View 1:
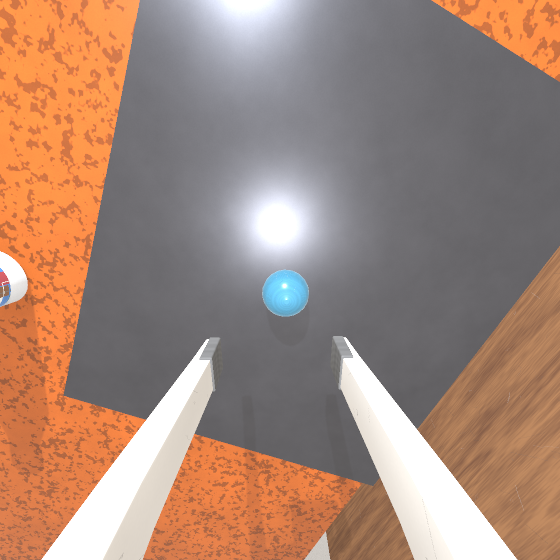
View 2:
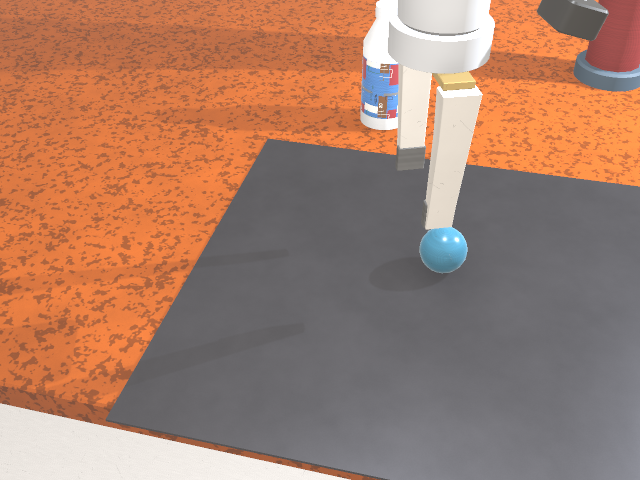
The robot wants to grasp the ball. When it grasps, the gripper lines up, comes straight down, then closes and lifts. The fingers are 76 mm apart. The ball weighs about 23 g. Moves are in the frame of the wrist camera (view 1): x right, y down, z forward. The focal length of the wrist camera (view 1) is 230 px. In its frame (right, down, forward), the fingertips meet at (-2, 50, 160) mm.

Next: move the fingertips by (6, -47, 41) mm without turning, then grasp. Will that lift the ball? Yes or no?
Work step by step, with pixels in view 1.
Open fingertips: (240, 283) and (327, 283)
Their height above the table: 25 mm
Way in: clear.
The fingers overlap it by 17 mm from their tips.
Width at the pads: 40 mm
Once gripped, the pads press on it about 10° from head-on.
Weight: about 23 g
Center of mass: (285, 293), 9 mm horizontally from the middle of where it's gripped
The pads can hold that.
Answer: Yes

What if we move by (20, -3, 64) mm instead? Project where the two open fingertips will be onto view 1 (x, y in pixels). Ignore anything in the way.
(258, 329) and (336, 328)

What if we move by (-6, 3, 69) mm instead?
(233, 333) and (309, 333)

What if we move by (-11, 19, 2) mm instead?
(207, 378) and (315, 377)
